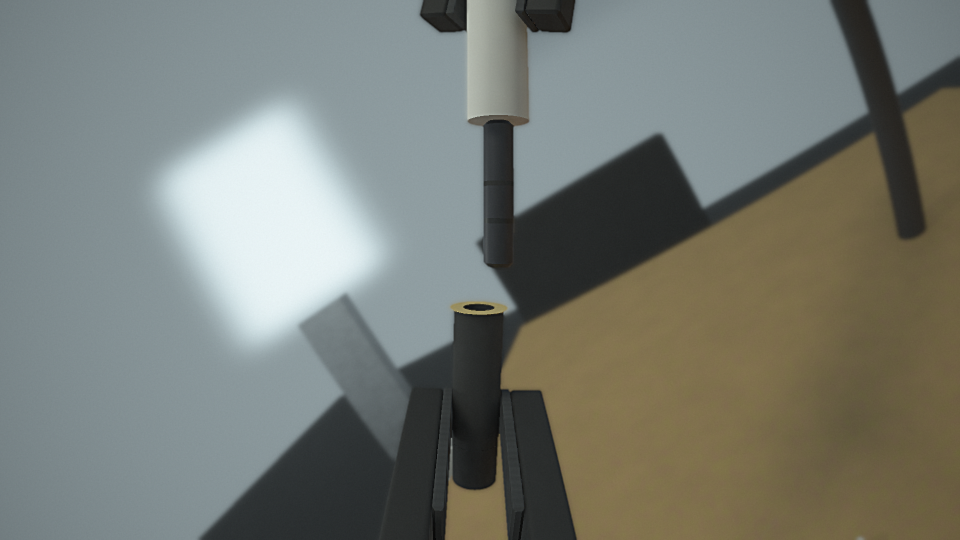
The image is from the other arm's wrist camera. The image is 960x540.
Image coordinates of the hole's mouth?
(478, 307)

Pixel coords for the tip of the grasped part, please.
(498, 267)

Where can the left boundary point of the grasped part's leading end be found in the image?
(487, 267)

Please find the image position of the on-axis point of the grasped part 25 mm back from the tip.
(498, 145)

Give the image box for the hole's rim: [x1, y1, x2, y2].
[463, 303, 494, 311]

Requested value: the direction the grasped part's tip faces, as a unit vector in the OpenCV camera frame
[0.00, 0.99, 0.12]

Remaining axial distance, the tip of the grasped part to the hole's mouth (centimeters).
0.85 cm

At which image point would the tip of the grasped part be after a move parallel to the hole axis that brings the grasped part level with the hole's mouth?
(497, 307)

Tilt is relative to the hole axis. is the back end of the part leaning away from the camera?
yes

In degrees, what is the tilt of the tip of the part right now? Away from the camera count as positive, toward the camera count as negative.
-3°

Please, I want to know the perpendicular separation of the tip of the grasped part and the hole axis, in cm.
0.39 cm
